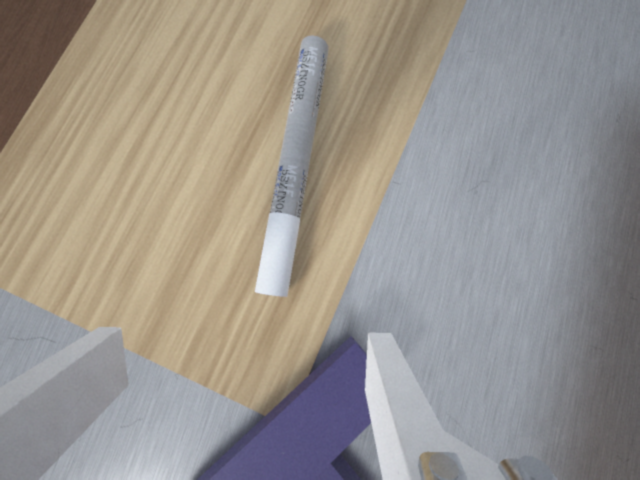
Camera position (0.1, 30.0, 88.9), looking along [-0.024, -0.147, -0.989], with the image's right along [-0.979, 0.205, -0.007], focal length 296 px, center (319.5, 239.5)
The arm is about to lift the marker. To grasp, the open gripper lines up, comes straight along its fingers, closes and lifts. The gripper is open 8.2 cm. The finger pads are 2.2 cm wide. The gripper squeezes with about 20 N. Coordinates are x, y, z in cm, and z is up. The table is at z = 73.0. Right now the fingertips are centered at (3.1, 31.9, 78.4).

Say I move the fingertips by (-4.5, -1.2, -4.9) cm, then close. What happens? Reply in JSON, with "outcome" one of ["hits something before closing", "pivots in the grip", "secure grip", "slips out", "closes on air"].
{"outcome": "hits something before closing"}
